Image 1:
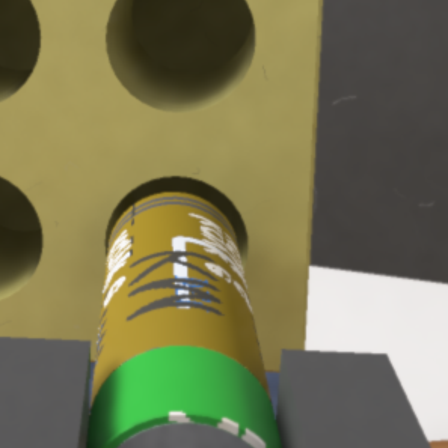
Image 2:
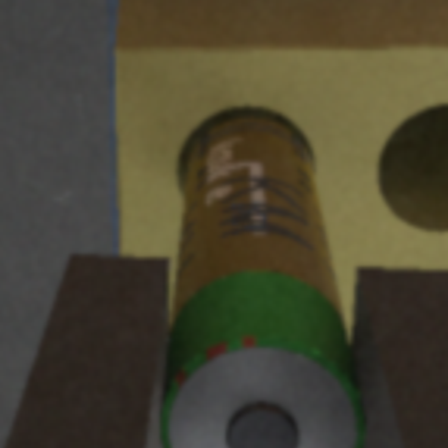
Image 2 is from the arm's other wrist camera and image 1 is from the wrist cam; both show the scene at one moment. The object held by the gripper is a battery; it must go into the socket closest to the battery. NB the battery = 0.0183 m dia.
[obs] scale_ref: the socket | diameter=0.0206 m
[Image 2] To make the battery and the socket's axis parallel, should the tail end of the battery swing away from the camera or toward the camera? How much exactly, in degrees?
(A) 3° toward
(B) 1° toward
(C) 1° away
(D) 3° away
D
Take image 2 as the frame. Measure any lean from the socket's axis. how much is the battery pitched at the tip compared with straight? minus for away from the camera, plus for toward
-3°
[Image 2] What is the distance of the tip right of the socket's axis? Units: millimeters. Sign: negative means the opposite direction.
0
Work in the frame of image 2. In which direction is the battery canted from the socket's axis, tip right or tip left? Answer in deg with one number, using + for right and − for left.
+4
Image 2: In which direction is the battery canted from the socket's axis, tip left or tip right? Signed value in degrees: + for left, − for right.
-4
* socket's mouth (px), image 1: x=176, y=245
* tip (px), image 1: x=172, y=253
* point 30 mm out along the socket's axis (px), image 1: x=161, y=319
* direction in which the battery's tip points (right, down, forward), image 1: [0.07, -0.28, 0.96]
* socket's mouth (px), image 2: x=245, y=171
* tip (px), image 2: x=249, y=177
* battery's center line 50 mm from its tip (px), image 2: x=258, y=347
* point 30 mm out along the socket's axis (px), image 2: x=268, y=264
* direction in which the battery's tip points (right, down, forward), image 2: [0.07, -0.28, 0.96]
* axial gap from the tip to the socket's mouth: 3 mm
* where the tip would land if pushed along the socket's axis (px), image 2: x=247, y=169
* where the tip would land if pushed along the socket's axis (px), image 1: x=174, y=247
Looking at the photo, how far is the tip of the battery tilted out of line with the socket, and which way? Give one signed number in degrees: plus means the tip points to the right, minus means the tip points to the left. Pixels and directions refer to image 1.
-5°
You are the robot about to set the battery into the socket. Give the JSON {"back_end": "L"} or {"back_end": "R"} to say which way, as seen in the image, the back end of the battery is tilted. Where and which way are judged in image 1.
{"back_end": "R"}
